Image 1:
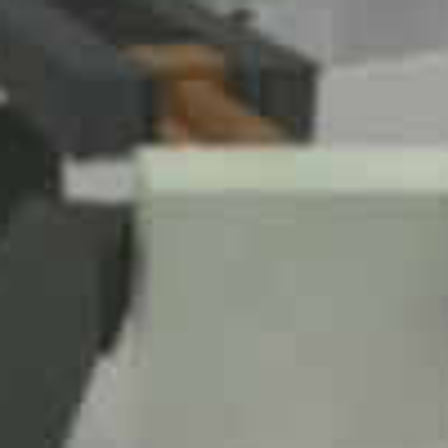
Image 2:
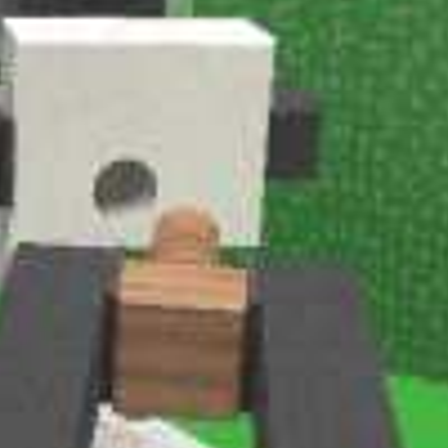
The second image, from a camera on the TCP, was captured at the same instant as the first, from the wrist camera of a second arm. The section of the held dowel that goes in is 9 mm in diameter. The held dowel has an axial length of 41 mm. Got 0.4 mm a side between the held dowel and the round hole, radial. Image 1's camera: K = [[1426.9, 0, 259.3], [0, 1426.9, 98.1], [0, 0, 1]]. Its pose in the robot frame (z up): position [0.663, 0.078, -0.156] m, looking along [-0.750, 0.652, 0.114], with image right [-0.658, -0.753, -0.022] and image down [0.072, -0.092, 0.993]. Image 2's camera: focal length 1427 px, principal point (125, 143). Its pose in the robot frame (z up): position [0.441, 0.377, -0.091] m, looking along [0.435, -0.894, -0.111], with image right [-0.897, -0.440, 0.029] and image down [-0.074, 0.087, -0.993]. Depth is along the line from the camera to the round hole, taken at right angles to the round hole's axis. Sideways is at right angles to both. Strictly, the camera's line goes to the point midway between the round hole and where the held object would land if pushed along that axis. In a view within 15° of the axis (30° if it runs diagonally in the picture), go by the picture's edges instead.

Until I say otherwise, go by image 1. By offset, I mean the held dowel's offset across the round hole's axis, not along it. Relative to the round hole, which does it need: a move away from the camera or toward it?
toward
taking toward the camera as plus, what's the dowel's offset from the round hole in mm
-2.2 mm
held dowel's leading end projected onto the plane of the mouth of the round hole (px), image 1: (303, 220)
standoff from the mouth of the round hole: 22.1 mm
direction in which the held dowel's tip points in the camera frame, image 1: [0.43, 0.26, -0.86]
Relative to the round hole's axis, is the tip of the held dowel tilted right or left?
right
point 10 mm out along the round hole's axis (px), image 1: (258, 192)
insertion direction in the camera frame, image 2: [-0.20, -0.26, 0.94]
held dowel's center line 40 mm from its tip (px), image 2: (178, 358)
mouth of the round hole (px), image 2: (125, 190)
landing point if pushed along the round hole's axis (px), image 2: (150, 189)
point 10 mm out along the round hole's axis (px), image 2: (139, 211)
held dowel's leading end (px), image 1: (269, 164)
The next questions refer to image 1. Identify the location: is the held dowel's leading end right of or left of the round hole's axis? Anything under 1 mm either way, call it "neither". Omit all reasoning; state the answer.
right
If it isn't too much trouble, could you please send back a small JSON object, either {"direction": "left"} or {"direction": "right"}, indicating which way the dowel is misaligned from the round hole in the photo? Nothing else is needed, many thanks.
{"direction": "right"}
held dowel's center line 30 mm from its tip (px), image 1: (185, 105)
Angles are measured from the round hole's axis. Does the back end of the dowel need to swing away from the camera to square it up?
Yes
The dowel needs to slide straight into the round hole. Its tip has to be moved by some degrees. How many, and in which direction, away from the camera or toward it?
8 degrees, toward the camera.
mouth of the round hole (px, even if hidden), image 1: (273, 219)
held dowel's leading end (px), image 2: (186, 237)
